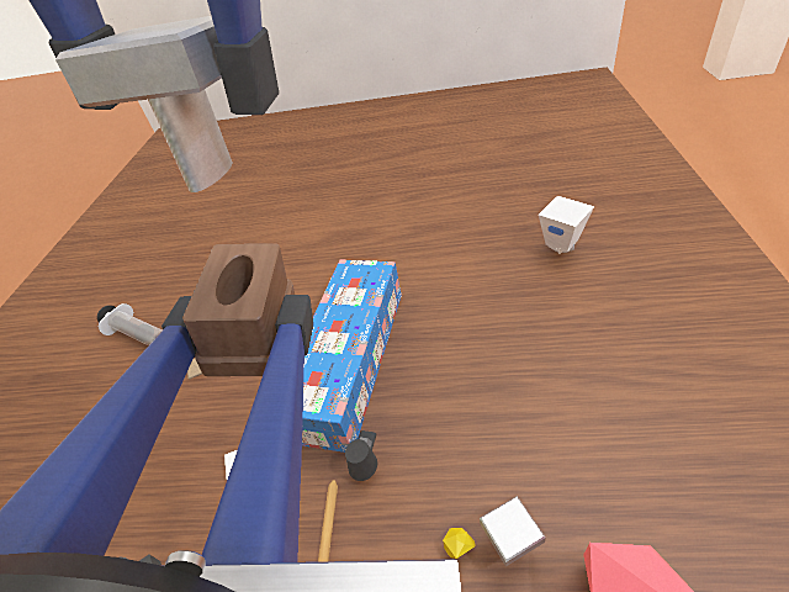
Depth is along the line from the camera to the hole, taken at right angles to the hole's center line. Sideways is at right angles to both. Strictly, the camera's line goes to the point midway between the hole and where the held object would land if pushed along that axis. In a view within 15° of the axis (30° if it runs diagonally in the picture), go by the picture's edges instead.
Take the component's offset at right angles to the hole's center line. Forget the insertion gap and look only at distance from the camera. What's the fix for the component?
Move it toward the camera.
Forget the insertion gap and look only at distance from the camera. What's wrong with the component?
Too far from the camera.
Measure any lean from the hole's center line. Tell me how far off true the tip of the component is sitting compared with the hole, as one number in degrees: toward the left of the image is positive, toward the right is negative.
-5°
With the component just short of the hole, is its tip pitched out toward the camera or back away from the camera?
Out toward the camera
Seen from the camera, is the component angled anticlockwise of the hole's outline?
No
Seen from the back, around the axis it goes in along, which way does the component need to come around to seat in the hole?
Counterclockwise
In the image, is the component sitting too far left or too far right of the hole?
Right
